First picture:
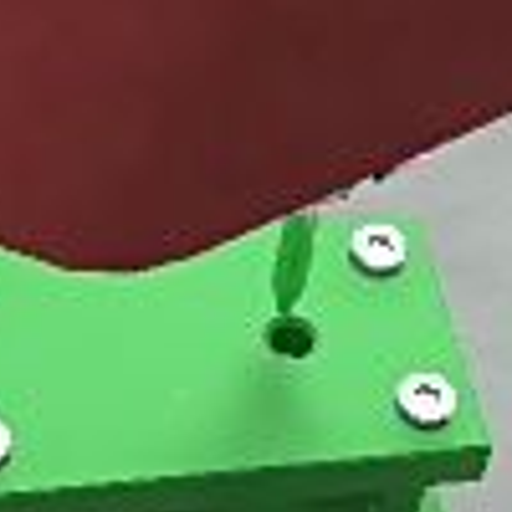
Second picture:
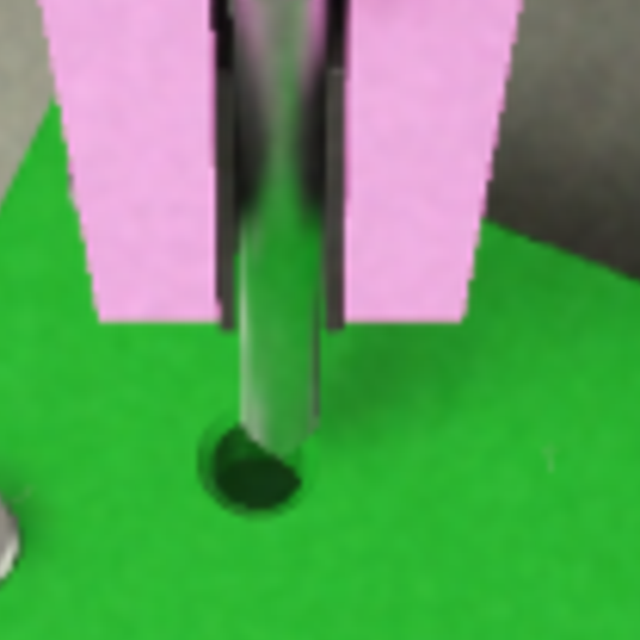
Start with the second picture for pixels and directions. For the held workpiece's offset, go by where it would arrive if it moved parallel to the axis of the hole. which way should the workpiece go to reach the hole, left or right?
left

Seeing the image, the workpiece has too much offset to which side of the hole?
The right

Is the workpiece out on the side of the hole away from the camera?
No

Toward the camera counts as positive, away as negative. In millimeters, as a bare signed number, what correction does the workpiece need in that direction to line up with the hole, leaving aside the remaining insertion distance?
-0.8

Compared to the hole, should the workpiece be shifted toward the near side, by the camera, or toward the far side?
Toward the far side, 0.8 mm.
